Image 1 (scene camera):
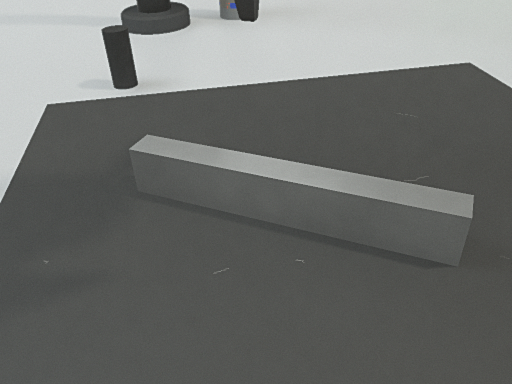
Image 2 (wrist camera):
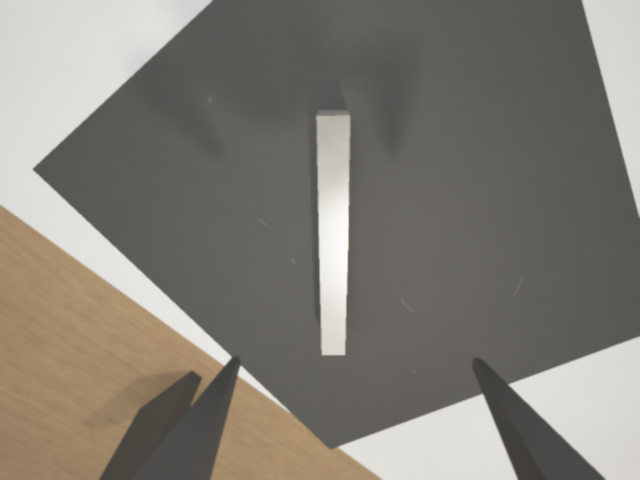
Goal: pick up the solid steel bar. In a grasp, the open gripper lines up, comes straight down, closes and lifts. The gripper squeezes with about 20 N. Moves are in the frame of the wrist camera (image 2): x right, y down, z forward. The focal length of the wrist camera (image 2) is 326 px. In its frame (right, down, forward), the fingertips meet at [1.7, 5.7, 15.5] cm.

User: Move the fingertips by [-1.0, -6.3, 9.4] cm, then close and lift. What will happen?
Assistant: It's held firmly, and lifts cleanly.

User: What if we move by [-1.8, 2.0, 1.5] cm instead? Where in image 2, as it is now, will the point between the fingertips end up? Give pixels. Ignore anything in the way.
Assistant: [317, 388]

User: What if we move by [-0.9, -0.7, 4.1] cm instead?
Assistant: [332, 324]

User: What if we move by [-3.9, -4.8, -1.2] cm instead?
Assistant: [268, 262]

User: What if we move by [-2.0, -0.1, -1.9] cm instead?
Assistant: [311, 376]

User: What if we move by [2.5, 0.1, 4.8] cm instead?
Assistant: [387, 333]

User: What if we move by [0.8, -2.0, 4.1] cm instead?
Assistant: [361, 301]

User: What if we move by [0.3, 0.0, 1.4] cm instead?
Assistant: [356, 350]

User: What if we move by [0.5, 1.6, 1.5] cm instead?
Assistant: [361, 381]
